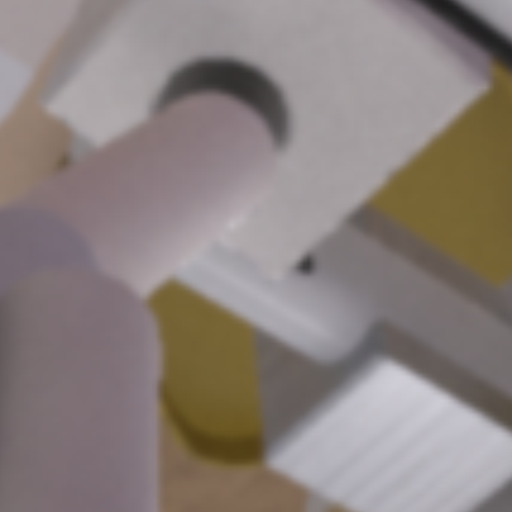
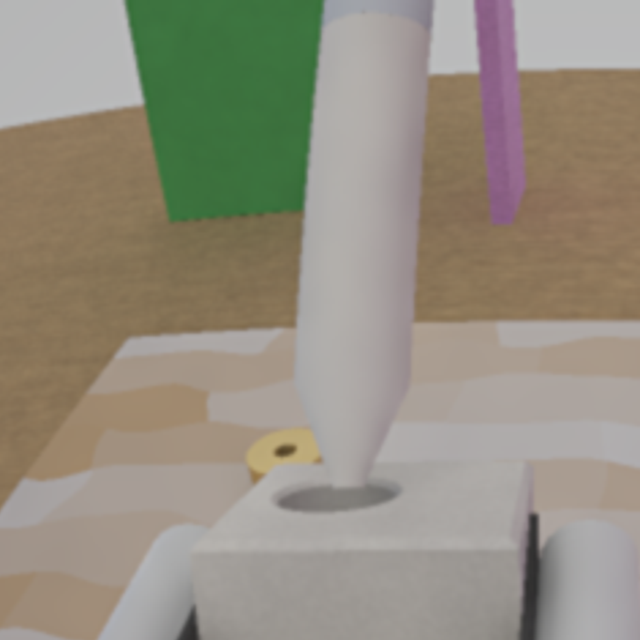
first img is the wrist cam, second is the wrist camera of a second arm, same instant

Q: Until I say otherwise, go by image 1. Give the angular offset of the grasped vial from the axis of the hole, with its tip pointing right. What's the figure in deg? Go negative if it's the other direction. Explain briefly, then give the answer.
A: Tip at [253, 130]
30 mm back along its center line: [144, 204]
If it were straight, that would be at [219, 283]
The difference has a component of 90.5 px left
At about 11.04 px/mm, that's 90.5 / 11.04 = 8.2 mm
Its back end leans asin(8.2 / 30) = 16° that way, so its tip points right
=> +16

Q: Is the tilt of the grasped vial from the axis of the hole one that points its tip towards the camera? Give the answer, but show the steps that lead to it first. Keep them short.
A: Tip at [253, 130]
30 mm back along its center line: [144, 204]
If it were straight, that would be at [219, 283]
The difference has a component of 49.9 px towards the camera
At about 9.24 px/mm, that's 49.9 / 9.24 = 5.4 mm
Its back end leans asin(5.4 / 30) = 10° that way, so its tip points away from the camera
=> no
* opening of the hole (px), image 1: [220, 120]
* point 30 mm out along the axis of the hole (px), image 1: [182, 270]
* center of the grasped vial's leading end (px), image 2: [347, 488]
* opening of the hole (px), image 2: [336, 493]
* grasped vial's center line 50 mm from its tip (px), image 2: [373, 72]
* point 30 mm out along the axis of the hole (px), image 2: [322, 230]
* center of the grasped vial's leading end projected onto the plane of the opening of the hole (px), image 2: [348, 500]
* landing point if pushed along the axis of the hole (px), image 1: [254, 124]
